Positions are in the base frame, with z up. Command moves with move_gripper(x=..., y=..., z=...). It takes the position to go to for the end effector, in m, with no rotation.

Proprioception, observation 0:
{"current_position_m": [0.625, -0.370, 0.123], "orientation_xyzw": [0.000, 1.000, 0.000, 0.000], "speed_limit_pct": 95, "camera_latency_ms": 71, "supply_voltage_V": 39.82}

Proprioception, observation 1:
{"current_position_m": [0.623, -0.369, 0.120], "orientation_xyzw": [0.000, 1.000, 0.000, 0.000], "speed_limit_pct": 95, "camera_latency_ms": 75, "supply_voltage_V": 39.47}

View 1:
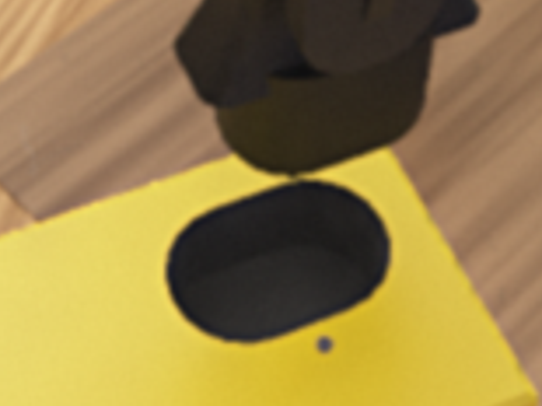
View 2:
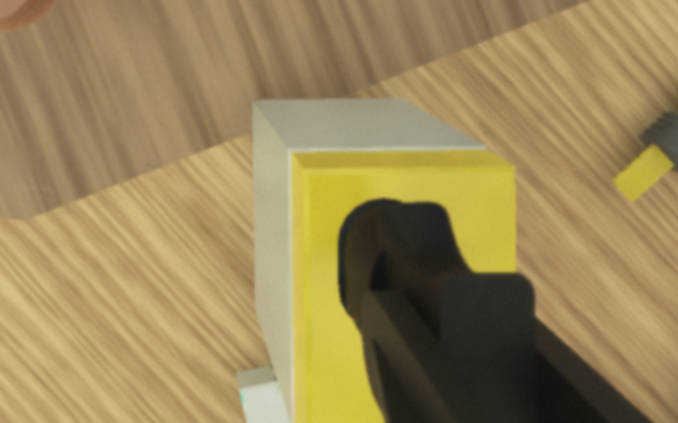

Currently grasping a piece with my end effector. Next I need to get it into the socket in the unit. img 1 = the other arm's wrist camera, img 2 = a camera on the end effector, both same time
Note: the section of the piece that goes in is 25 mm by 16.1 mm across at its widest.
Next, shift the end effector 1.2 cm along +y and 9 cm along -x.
move_gripper(x=0.533, y=-0.357, z=0.120)
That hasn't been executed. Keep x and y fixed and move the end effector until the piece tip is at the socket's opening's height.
move_gripper(x=0.623, y=-0.369, z=0.101)
